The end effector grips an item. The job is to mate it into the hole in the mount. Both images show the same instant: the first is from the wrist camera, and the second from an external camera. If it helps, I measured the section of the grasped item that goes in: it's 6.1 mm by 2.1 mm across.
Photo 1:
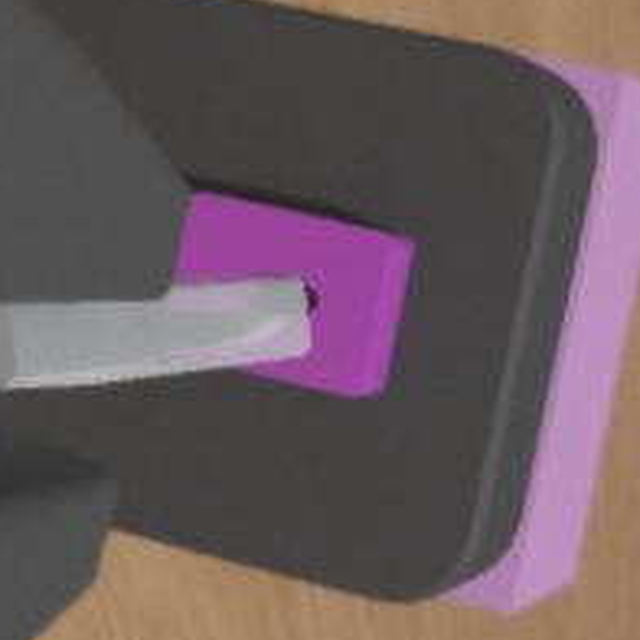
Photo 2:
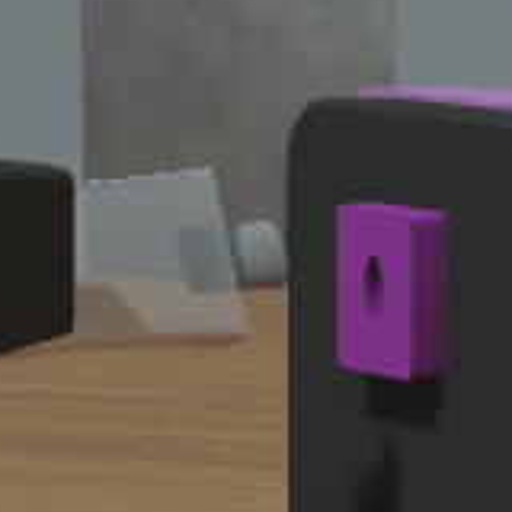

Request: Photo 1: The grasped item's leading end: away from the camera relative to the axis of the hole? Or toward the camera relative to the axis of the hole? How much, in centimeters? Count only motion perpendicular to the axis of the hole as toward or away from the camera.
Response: Toward, 0.4 cm
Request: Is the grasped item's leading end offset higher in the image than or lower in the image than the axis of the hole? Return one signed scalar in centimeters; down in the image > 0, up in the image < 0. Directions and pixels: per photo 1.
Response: 0.2
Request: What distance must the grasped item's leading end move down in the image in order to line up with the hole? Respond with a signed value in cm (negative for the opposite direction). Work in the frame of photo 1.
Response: -0.2
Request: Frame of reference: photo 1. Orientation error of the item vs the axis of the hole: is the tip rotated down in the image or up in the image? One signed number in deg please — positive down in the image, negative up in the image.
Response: -1
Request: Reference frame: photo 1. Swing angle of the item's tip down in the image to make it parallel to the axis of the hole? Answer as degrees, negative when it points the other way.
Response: 1
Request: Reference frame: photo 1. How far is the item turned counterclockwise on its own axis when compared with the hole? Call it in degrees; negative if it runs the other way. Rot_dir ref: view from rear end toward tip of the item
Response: 20
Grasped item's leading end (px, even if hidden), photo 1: x=243, y=327
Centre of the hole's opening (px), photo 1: x=274, y=293
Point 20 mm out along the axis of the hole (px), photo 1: x=118, y=288
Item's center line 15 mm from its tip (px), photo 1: x=106, y=334
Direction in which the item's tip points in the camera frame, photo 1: [0.20, -0.01, 0.98]
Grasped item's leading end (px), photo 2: x=278, y=254
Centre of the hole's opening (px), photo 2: x=373, y=291
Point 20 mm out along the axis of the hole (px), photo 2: x=189, y=301
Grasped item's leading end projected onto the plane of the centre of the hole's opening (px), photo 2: x=383, y=250
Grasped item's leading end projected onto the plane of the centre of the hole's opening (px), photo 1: x=322, y=326
